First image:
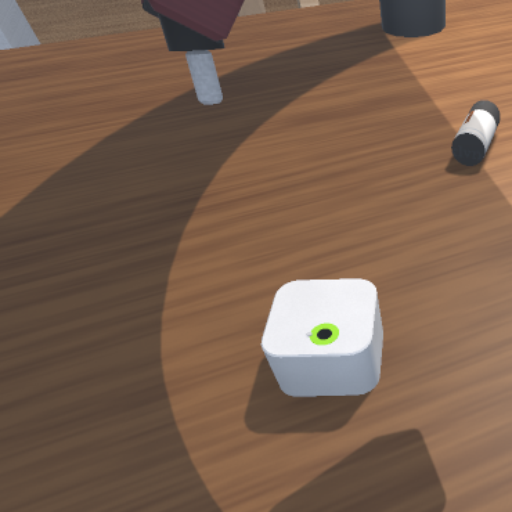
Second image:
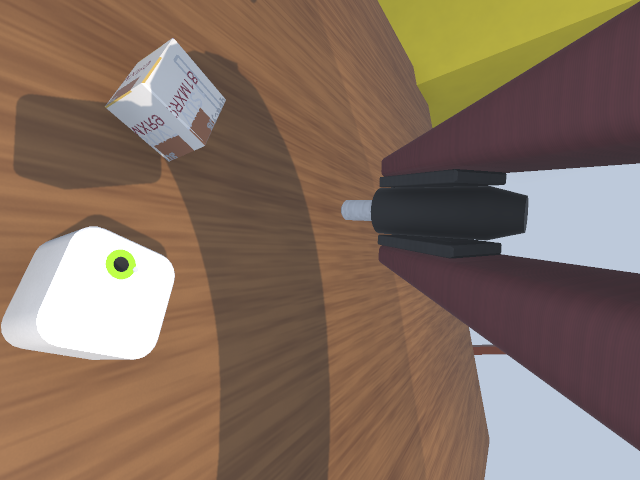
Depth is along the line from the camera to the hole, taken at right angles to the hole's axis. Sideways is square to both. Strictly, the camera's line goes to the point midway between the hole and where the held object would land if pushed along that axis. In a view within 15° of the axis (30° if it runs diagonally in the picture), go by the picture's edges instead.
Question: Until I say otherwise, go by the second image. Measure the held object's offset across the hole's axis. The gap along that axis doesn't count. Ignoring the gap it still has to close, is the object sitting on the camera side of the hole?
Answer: No
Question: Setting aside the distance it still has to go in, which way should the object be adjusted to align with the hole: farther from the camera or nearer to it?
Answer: Nearer
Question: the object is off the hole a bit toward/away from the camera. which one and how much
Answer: away, 10 mm
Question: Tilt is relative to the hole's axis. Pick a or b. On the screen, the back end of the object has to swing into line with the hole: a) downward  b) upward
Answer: b
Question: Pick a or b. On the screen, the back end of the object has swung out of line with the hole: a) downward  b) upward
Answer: a
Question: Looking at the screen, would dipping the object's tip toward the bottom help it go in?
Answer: Yes
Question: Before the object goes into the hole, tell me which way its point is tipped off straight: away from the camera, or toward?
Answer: Away
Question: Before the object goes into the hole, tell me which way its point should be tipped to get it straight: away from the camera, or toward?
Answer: Toward
